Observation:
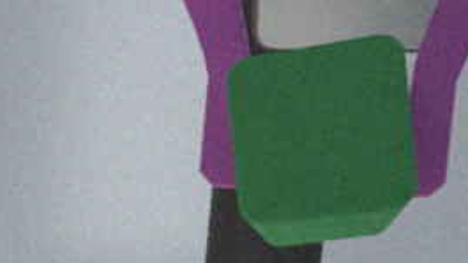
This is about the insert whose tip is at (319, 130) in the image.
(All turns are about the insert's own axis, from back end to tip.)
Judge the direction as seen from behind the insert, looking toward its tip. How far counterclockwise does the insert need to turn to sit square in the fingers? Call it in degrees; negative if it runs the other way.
11
